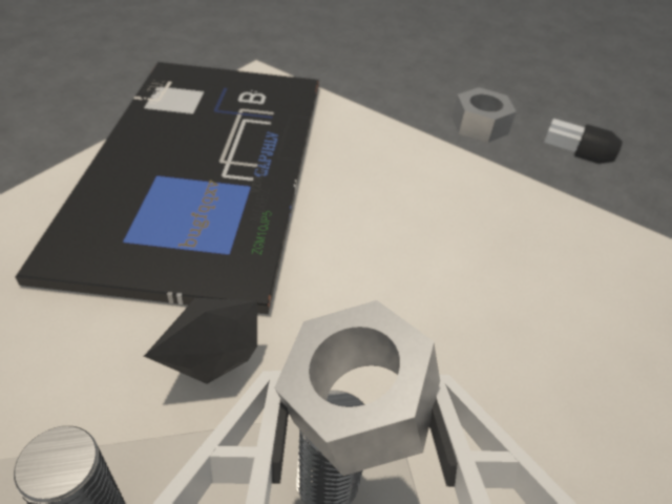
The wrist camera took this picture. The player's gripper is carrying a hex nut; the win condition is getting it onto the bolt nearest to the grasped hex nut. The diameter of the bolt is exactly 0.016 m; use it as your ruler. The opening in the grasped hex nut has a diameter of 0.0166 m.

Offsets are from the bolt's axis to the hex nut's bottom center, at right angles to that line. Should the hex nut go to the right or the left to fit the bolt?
It should go to the left.
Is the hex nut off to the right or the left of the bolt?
It's off to the right.
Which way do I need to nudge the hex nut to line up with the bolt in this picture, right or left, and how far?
Left, 5 mm
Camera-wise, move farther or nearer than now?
Farther
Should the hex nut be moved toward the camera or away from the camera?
away from the camera
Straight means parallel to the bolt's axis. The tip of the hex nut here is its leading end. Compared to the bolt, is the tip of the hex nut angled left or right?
Right.
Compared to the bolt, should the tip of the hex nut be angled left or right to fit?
Left.
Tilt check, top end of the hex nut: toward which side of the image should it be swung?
Right
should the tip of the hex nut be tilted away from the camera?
no
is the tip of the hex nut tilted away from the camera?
yes
